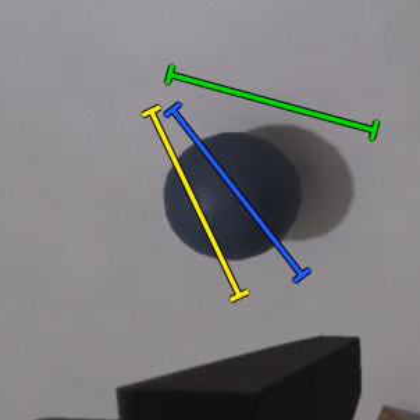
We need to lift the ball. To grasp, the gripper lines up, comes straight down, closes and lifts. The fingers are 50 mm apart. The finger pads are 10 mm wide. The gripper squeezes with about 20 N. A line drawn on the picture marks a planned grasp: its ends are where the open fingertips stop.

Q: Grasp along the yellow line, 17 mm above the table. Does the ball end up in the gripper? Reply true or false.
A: true
